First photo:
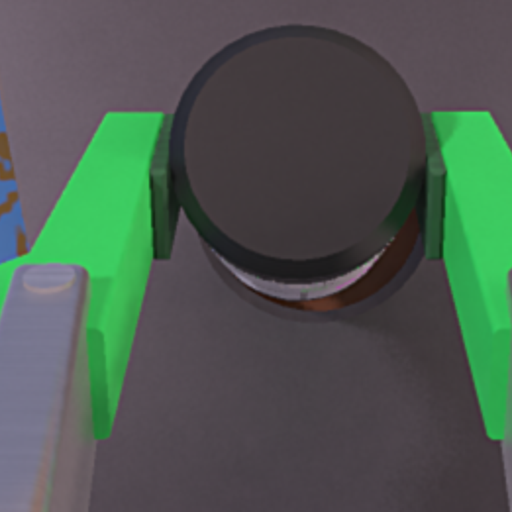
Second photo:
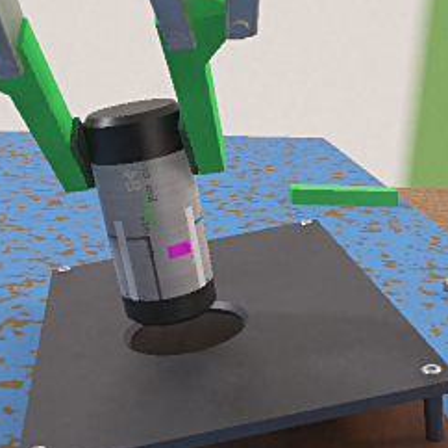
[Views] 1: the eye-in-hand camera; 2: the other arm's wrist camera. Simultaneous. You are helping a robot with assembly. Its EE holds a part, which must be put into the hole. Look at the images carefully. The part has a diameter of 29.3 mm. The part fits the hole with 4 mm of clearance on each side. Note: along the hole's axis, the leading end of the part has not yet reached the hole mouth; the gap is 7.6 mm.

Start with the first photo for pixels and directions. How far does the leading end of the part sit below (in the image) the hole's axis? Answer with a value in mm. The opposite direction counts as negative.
2.8

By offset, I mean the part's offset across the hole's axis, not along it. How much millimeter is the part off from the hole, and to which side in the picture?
2.7 mm to the left

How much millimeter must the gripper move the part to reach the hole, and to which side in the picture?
2.7 mm to the right

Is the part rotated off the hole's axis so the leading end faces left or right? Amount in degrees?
0°
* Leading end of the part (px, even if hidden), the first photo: (298, 210)
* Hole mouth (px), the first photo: (314, 199)
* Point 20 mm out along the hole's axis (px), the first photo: (316, 183)
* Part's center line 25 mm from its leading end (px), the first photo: (298, 190)
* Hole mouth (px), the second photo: (186, 326)
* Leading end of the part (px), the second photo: (172, 309)
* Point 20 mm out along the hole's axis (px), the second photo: (174, 268)
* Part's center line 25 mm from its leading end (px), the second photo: (156, 234)
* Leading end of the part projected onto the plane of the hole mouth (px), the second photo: (176, 330)
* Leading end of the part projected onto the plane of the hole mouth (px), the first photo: (298, 215)

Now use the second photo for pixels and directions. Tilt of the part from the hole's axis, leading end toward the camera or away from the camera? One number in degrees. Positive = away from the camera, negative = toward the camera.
0

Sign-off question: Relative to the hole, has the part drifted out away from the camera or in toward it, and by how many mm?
In toward the camera, 2.1 mm

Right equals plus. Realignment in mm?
3.3 mm

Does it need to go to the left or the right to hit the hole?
right
